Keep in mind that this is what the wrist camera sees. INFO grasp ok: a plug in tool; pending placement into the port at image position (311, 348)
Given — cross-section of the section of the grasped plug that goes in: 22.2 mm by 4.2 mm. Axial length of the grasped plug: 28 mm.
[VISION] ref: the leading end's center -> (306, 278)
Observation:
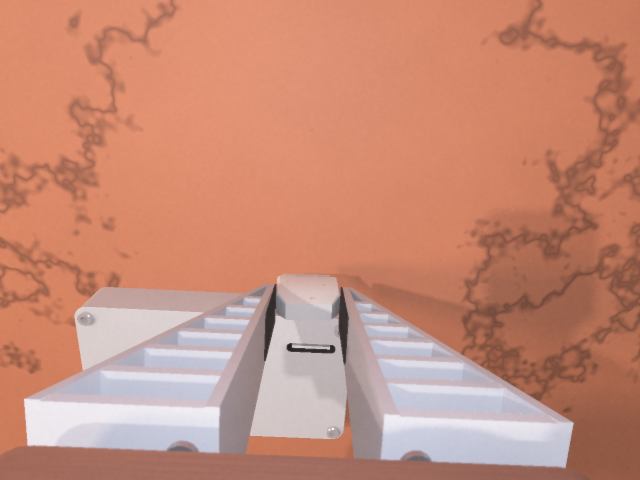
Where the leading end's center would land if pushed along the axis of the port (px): (306, 275)
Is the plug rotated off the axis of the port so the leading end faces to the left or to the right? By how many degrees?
4 degrees left
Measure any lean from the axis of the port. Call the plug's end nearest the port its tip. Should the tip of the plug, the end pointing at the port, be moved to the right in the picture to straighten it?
Yes
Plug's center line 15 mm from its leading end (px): (307, 295)
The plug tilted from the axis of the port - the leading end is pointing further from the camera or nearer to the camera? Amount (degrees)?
2 degrees nearer
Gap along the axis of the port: 3.1 mm
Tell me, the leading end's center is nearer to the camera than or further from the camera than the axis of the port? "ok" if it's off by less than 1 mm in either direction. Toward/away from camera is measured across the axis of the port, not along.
Nearer
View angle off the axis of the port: 34 degrees
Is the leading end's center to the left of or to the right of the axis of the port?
Left
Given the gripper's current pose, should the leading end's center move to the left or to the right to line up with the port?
Right
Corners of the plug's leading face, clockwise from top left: (280, 273), (332, 274), (331, 283), (280, 282)
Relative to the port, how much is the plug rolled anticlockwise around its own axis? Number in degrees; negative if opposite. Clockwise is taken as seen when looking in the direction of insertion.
0
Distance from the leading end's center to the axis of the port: 37.0 mm
